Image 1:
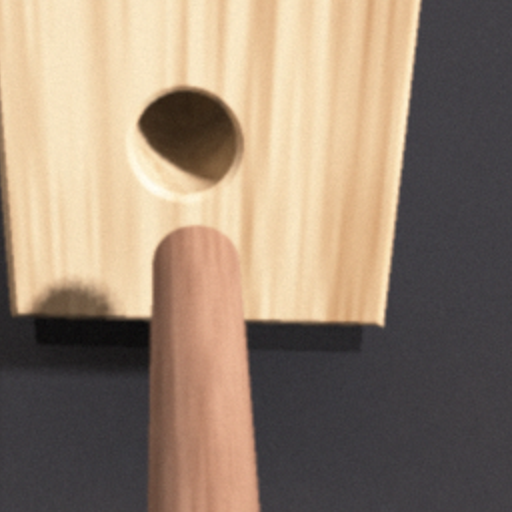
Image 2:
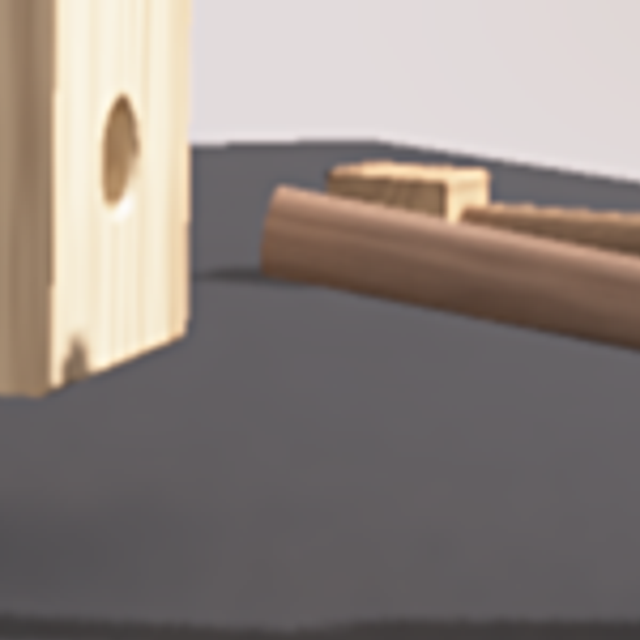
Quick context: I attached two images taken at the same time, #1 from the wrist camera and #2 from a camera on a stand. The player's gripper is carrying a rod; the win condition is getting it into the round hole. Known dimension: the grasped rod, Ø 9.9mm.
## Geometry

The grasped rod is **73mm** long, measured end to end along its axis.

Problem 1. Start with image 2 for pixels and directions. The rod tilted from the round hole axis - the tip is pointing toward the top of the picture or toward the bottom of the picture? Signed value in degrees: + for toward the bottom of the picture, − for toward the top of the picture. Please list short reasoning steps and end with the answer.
Tip at [273, 232]
30 mm back along its center line: [531, 284]
If it were straight, that would be at [534, 247]
The difference has a component of 37.0 px toward the bottom of the picture
At about 9.2 px/mm, that's 37.0 / 9.2 = 4.0 mm
Its rear end leans asin(4.0 / 30) = 8° that way, so its tip points toward the top of the picture
So: -8

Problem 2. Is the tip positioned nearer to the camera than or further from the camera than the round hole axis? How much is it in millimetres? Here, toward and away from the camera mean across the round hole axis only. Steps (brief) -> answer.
Image 2: tip at [273, 232], round hole at [120, 157]
Image 1: tip at [196, 264], round hole at [185, 145]
Let g be the gap along the axis, d the offset away from image 2's camera, and s the offset downward in image 2
s ≈ 7.3 mm
In image 2 it looks 17.6 mm out along the axis: 0.95 g + 0.31 d = 17.6
In image 1 it looks 2.1 mm across the axis (right is positive): 1.0 d - 0.05 s = 2.1
Solving: g = 17.7 mm, d = 2.5 mm
So: Further, 2.5 mm

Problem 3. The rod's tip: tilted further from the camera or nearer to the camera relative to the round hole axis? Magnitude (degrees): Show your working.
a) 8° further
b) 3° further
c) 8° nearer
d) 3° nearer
If it were straight, the rod would be seen about 74° from end-on
It's seen about 77° from end-on
Its rear end leans 77 - 74 = 3° further from the camera, so its tip points nearer to the camera
So: d
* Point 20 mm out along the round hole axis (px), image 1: [181, 207]
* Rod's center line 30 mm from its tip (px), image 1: [201, 432]
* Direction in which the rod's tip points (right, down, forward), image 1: [-0.04, -0.69, 0.72]
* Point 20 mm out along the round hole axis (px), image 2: [290, 166]
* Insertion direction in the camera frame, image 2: [-0.96, -0.11, 0.27]
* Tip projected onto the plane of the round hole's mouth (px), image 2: [123, 223]
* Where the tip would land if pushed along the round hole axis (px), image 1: [198, 205]

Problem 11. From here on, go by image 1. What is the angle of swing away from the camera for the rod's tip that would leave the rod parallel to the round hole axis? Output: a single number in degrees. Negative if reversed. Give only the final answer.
8

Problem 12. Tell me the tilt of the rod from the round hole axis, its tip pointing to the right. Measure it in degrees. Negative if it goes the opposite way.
-2

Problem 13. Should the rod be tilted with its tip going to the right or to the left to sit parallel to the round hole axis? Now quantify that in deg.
Right, 2°
